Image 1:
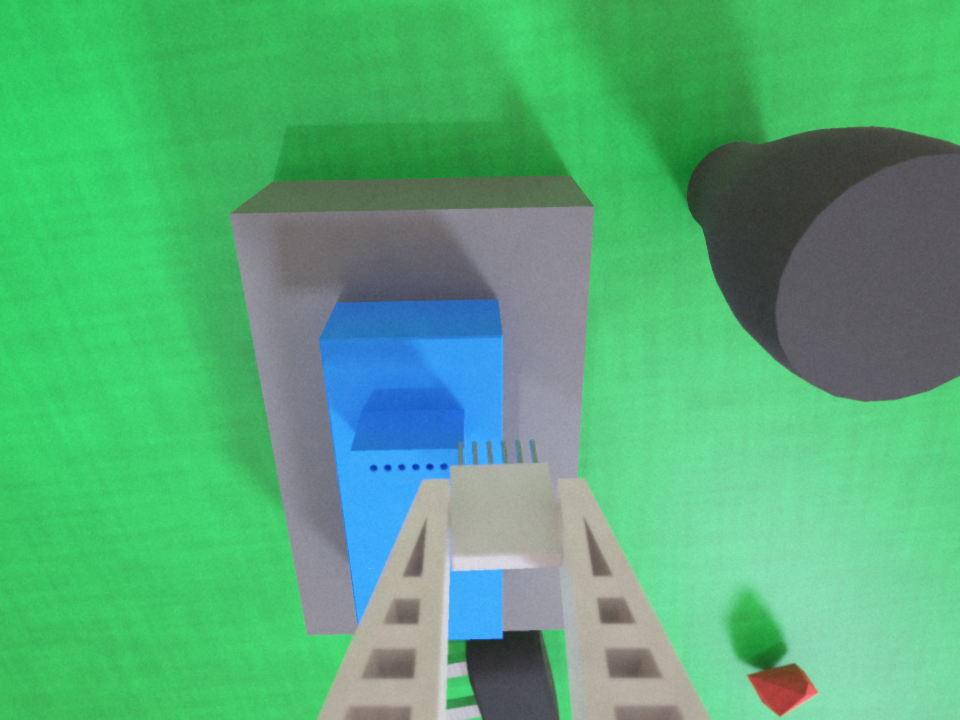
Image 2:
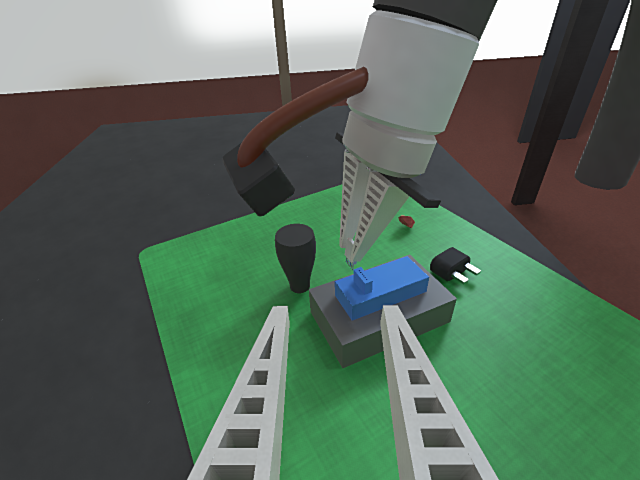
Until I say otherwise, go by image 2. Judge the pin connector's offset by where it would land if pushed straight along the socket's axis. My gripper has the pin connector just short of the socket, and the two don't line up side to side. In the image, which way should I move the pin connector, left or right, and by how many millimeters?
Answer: Right, 12 mm

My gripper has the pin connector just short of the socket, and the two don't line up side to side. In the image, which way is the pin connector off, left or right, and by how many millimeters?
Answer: Left, 12 mm

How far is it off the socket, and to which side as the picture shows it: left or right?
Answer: 12 mm to the left

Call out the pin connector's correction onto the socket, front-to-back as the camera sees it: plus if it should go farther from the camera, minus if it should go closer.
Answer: -11 mm

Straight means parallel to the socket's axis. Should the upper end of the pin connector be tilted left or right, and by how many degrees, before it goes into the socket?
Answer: Left, 7 degrees

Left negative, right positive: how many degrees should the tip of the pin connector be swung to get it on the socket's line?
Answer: 7°

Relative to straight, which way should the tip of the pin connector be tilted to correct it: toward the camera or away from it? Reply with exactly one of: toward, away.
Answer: away
